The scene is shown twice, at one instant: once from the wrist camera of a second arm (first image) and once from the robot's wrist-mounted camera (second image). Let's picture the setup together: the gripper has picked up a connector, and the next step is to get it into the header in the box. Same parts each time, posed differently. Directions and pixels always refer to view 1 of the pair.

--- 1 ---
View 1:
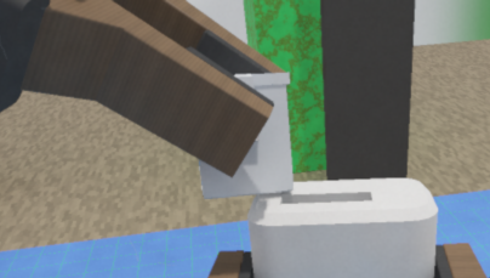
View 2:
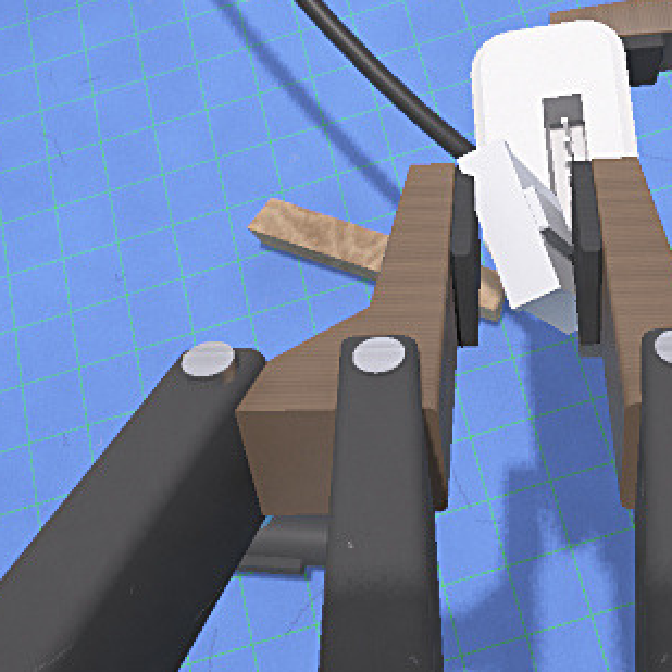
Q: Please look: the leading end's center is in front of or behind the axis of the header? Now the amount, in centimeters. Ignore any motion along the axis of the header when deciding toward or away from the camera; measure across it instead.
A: 0.36 cm behind

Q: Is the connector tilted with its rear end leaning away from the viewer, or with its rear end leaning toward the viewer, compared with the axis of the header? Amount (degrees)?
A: 10° away

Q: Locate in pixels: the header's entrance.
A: [326, 197]

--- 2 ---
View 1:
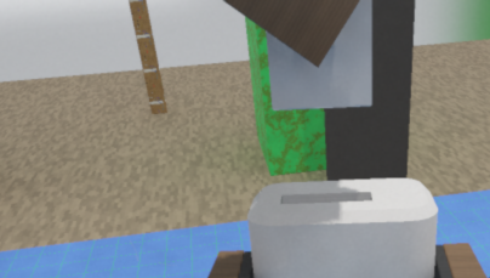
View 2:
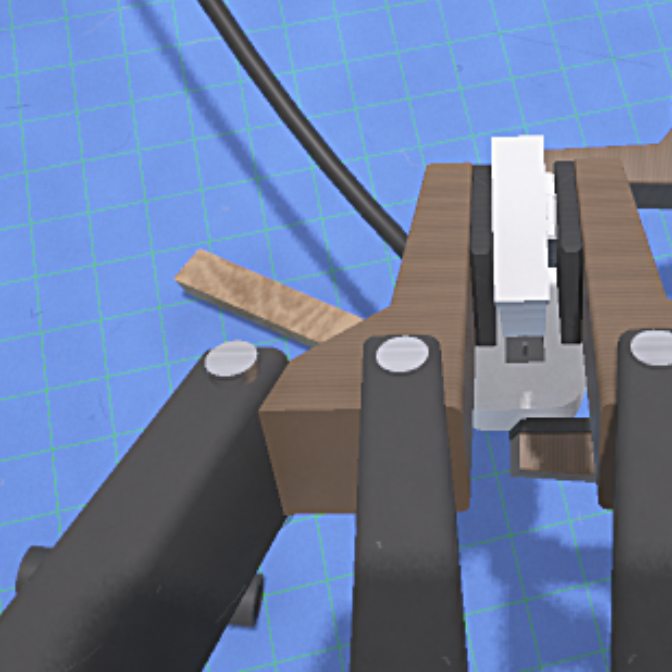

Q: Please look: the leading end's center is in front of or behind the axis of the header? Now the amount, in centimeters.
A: 0.00 cm

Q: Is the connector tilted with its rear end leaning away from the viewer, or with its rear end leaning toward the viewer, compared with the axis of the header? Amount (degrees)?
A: 0°

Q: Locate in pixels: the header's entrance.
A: [326, 197]

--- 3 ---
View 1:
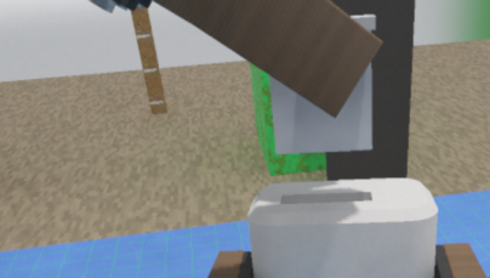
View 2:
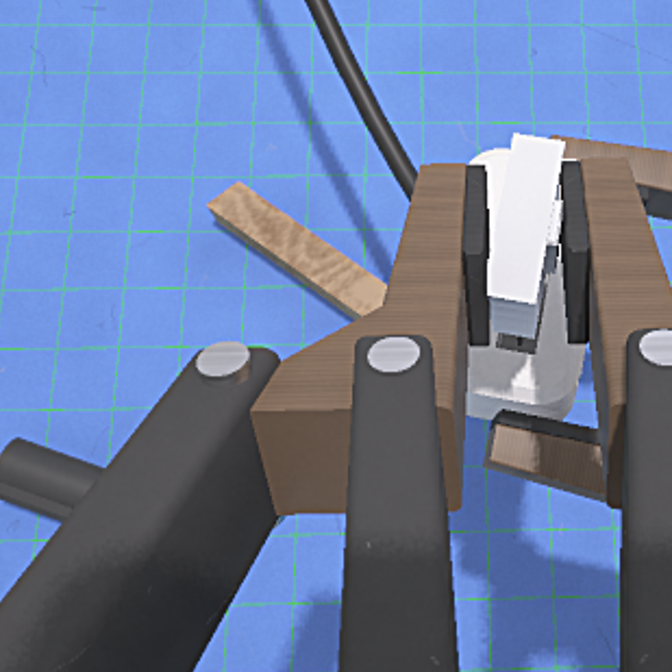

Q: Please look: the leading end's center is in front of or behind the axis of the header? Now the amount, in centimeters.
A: 0.00 cm

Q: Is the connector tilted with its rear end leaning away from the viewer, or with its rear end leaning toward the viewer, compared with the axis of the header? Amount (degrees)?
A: 0°

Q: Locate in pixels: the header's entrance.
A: [326, 197]
